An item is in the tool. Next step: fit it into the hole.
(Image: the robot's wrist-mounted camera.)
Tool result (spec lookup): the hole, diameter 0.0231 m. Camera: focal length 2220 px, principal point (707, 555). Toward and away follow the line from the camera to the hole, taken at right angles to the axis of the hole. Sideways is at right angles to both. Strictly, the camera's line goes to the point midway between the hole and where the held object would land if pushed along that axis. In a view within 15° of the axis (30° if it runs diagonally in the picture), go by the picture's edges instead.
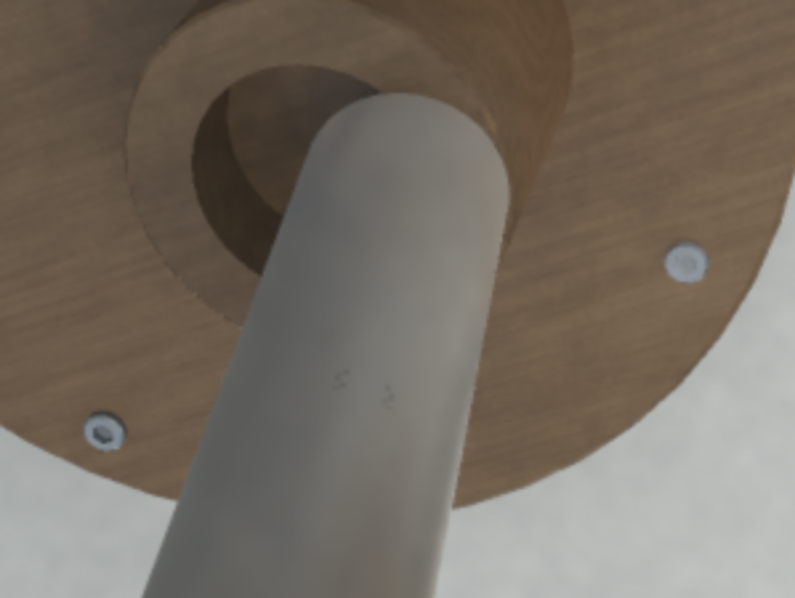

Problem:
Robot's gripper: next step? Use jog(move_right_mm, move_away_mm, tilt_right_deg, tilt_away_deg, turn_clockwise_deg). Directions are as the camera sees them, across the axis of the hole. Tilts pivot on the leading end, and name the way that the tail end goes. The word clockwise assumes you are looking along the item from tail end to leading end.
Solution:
jog(-7.1, 4.9, -5, 4, 0)
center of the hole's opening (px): (316, 185)
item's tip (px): (406, 189)
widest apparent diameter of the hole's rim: 262 px
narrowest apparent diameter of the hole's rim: 220 px
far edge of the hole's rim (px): (265, 279)
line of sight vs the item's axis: 26°
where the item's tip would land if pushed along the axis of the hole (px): (409, 184)
